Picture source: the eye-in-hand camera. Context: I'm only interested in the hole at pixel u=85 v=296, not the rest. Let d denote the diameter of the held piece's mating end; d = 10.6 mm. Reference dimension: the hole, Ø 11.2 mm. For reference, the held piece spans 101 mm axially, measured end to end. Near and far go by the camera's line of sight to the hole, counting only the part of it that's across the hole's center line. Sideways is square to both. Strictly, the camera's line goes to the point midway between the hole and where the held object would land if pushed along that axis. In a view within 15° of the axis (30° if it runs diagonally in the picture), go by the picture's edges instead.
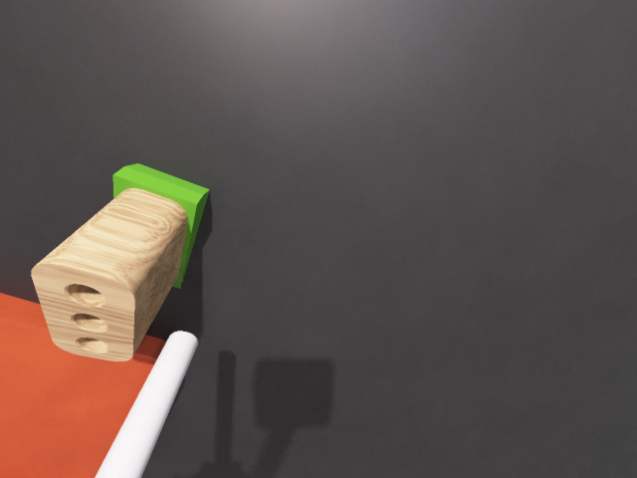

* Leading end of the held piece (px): (184, 338)
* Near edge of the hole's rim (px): (88, 287)
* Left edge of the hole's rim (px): (66, 289)
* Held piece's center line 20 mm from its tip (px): (158, 394)
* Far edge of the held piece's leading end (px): (180, 343)
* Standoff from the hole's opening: 2 mm
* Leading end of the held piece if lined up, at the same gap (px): (82, 300)
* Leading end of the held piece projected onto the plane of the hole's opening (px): (186, 334)
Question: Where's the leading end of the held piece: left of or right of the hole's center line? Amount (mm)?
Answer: 35 mm right
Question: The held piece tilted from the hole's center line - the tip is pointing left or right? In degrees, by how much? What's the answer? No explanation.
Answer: 2 deg right
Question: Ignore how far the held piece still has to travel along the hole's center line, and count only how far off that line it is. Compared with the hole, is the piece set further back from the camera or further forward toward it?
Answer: Further back
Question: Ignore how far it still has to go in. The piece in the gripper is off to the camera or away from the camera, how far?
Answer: Away from the camera, 1 mm.
